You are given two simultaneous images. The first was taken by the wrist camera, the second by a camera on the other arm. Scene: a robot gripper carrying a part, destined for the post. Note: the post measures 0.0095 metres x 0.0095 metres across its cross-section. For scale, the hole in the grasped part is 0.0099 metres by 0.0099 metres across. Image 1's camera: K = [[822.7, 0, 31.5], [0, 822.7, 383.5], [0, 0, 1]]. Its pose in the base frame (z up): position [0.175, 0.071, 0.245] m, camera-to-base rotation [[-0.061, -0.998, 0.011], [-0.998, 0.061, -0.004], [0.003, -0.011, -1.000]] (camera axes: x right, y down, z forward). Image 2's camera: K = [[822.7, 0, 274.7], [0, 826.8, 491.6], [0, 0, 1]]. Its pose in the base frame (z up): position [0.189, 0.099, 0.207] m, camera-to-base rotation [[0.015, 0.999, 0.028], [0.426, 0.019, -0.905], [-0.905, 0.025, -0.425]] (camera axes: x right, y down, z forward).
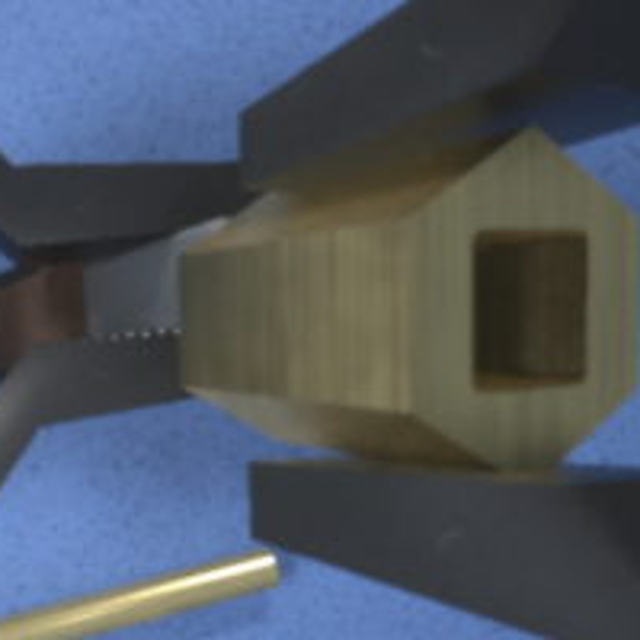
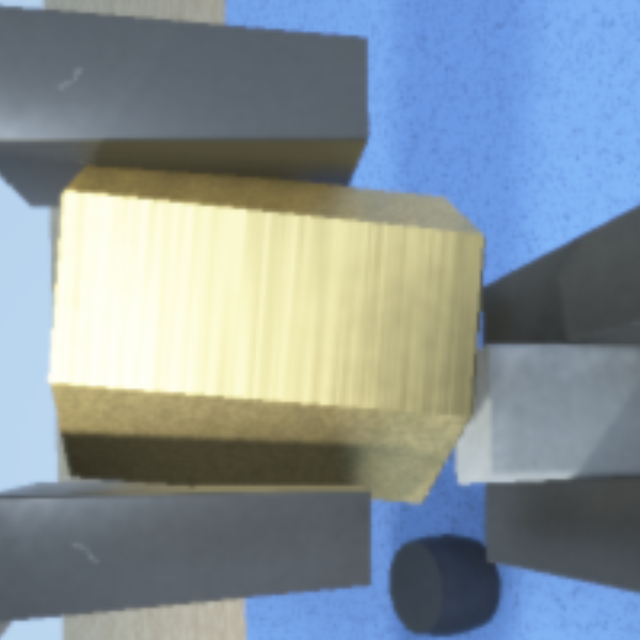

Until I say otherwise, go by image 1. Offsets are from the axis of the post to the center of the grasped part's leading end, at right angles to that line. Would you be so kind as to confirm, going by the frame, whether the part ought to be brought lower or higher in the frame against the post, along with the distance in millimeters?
Higher, 4.7 mm
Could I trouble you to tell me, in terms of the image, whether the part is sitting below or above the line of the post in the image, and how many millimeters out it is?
Below, 4.7 mm
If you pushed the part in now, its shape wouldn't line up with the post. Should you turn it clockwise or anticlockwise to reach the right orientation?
Turn it anticlockwise.
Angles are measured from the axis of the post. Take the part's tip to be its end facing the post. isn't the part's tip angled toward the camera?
no
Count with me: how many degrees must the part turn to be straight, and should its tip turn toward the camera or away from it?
4 degrees, toward the camera.
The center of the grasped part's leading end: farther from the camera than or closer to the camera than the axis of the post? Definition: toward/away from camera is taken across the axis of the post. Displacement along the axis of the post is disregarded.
closer
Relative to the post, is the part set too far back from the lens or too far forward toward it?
Too far forward toward the lens, 1.9 mm.
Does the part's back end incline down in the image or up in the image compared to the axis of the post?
down
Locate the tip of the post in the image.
(256, 268)
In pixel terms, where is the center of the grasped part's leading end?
(270, 317)
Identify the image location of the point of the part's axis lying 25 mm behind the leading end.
(519, 310)
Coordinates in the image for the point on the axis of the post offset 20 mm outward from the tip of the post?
(434, 223)
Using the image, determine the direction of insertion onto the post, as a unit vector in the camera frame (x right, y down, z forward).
[-0.39, 0.03, 0.92]
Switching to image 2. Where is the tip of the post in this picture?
(471, 418)
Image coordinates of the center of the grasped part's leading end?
(436, 350)
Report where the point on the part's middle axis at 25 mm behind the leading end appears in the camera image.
(93, 319)
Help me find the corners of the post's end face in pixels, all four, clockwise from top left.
(454, 366), (489, 342), (492, 479), (457, 483)
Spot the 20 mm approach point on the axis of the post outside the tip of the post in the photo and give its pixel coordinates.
(206, 421)
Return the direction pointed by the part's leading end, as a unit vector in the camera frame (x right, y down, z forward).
[0.99, 0.07, 0.09]
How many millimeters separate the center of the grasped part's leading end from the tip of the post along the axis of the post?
2.9 mm
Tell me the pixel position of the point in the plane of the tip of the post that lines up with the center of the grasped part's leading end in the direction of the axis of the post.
(475, 350)
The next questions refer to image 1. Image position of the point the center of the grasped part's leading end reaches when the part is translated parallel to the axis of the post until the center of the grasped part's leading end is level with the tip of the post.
(250, 320)
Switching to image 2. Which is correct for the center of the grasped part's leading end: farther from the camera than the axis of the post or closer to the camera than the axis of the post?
closer
